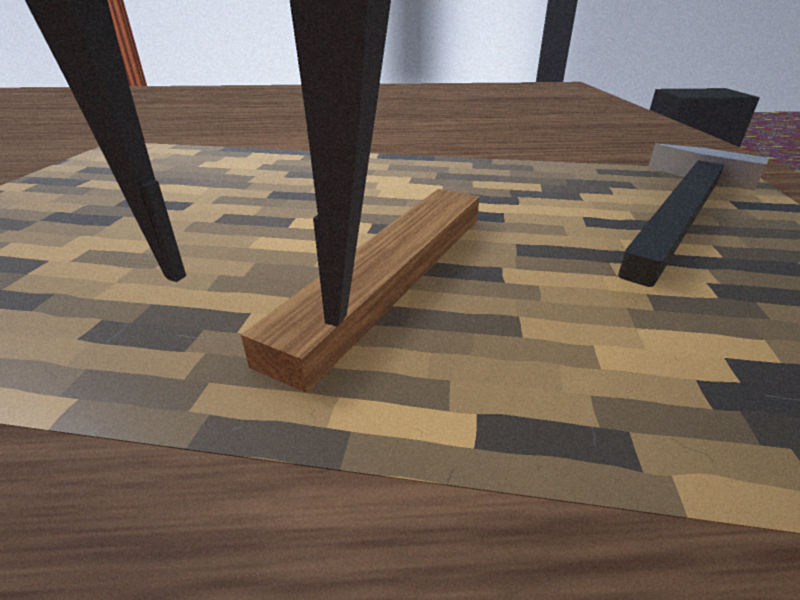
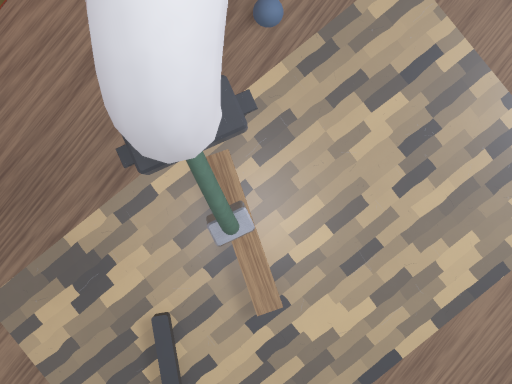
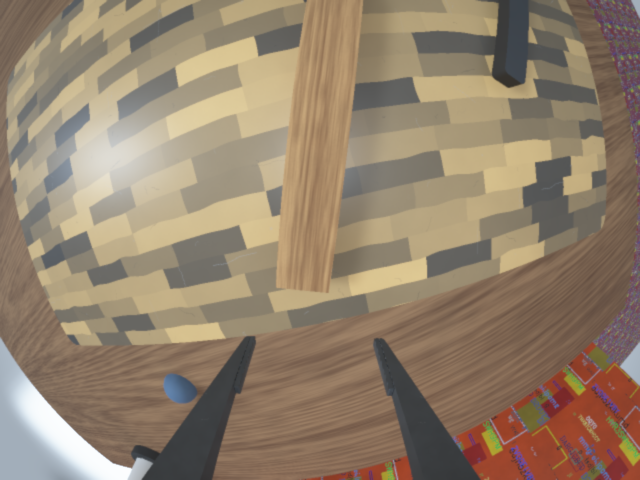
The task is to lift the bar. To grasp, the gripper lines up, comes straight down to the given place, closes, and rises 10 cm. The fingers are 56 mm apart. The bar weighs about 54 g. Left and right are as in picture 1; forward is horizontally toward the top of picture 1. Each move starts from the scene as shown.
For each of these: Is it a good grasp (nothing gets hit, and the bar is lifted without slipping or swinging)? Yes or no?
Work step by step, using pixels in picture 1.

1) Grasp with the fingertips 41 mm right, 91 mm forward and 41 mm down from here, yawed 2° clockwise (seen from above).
Open fingertips: (344, 257) and (440, 280)
Their height above the table: 6 mm
Way in: clear.
The fingers overlap it by 11 mm from their tips.
Width at the pads: 28 mm
Once gripped, the pads press on it head-on.
Weight: about 54 g
Center of mass: (390, 262), 2 mm horizontally from the middle of where it's gripped
The pads can hold that.
Answer: Yes

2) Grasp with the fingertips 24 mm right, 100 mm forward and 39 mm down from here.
Open fingertips: (313, 247) and (406, 267)
Their height above the table: 8 mm
Way in: a finger hits the bar at (410, 250).
Answer: No

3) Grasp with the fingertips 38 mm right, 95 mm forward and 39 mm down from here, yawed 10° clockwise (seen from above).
Open fingertips: (343, 247) and (430, 276)
Their height above the table: 8 mm
Way in: clear.
The fingers overlap it by 9 mm from their tips.
Width at the pads: 29 mm
Once gripped, the pads press on it about 5° from head-on.
Weight: about 54 g
Center of mass: (390, 262), 1 mm horizontally from the middle of where it's gripped
The pads can hold that.
Answer: Yes
